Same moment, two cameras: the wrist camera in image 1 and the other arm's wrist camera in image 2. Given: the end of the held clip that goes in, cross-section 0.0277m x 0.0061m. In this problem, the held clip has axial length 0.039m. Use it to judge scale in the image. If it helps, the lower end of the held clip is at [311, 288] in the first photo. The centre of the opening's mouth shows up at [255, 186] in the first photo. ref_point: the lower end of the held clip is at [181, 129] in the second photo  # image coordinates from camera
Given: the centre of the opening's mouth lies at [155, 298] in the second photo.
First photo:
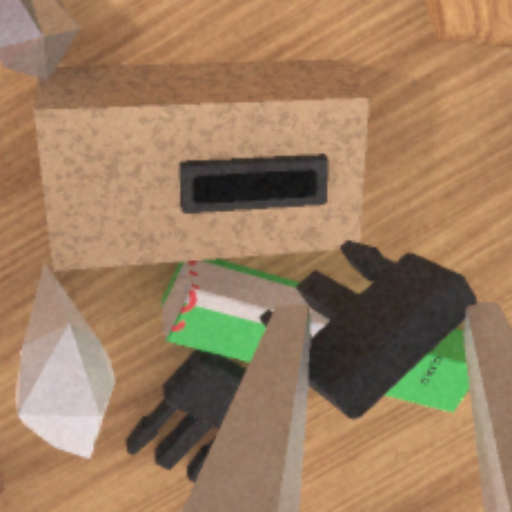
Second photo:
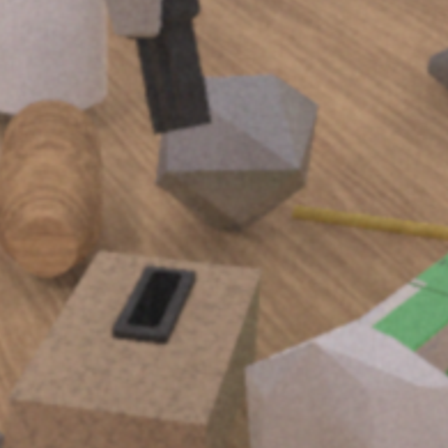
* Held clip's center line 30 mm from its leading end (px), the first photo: [383, 331]
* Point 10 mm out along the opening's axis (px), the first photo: [261, 207]
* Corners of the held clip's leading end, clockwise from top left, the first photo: [258, 317], [348, 238], [362, 259], [273, 338]
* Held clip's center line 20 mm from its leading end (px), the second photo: [163, 34]
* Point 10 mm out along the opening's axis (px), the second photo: [156, 258]
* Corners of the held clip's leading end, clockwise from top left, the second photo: [153, 135], [178, 130], [212, 123], [185, 128]
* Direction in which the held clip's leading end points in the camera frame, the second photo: [0.20, 0.94, 0.27]
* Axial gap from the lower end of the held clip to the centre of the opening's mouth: 37.9 mm
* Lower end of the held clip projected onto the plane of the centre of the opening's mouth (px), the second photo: [176, 287]
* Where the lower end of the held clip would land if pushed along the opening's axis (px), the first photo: [283, 198]
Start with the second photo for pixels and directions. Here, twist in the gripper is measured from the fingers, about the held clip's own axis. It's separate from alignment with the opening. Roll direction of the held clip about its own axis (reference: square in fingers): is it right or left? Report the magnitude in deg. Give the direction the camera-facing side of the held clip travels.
Right, 32 degrees
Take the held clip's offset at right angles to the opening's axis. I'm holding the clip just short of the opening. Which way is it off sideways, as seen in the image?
Right.
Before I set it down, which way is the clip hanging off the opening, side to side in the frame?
Right
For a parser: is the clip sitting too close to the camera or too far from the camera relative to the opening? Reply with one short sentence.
It is too far from the camera.
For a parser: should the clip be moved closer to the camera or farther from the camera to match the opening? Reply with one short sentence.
It should be moved closer to the camera.
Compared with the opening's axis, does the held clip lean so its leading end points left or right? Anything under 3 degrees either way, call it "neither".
Right
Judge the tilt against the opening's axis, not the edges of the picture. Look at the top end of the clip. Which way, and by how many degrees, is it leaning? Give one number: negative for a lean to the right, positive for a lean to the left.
+13°
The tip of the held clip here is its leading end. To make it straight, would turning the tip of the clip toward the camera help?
No
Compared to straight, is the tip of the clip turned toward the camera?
Yes
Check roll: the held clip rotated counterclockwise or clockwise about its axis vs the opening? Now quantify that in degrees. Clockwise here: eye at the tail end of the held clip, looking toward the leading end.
Counterclockwise, 31 degrees
